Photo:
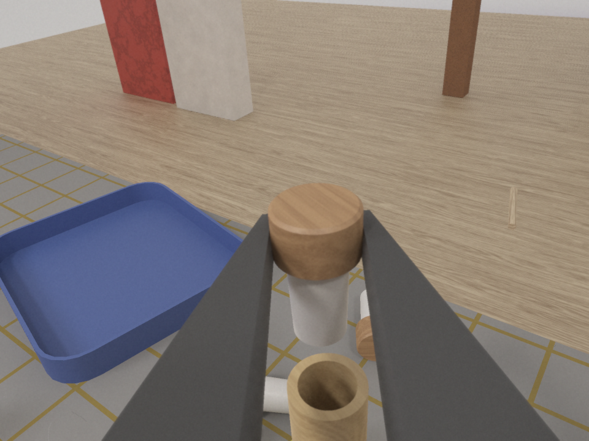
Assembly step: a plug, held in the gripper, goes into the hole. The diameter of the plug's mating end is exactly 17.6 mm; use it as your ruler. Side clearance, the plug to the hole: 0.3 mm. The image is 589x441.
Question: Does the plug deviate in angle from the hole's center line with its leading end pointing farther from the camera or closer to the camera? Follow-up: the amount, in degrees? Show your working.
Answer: If it were straight, the plug would be seen about 44° from end-on
It's seen about 44° from end-on
Its top leans 44 - 44 = 0°
Answer: 0°

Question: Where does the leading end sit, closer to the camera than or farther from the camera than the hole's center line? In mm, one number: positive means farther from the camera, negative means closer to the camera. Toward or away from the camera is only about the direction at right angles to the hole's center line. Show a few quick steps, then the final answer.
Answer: Leading end at [320, 326], hole at [327, 384]
Gap along the axis ≈ 13.5 mm
Pushed straight in, it lands at [321, 356]
Its miss has a component of 28.1 px farther from the camera
Scale that way ≈ 2.59 px/mm
Offset = 28.1 / 2.59 = 10.8 mm
Answer: 10.8

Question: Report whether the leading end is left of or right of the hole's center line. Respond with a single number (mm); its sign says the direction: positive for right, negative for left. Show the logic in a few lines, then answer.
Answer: Leading end at [320, 326], hole at [327, 384]
Gap along the axis ≈ 13.5 mm
Pushed straight in, it lands at [321, 356]
Its miss has a component of 4.8 px left
Scale that way ≈ 3.22 px/mm
Offset = 4.8 / 3.22 = 1.5 mm
Answer: -1.5
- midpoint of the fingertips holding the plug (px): [316, 224]
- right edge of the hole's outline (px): [357, 383]
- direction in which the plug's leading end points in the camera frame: [0.06, 0.84, 0.55]
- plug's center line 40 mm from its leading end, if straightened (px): [315, 216]
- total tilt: 0°
